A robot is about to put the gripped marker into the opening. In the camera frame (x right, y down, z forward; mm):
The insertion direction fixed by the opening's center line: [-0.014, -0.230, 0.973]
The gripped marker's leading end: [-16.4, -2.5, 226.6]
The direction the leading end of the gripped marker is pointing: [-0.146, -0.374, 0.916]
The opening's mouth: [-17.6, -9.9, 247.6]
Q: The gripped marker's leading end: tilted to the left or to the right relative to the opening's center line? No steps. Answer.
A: Left
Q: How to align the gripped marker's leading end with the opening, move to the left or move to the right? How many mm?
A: 0.9 mm left
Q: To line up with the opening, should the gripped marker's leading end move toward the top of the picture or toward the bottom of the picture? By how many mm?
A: 2.4 mm up
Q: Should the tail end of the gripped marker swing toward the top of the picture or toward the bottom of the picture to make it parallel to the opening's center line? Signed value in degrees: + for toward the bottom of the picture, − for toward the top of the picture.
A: -9
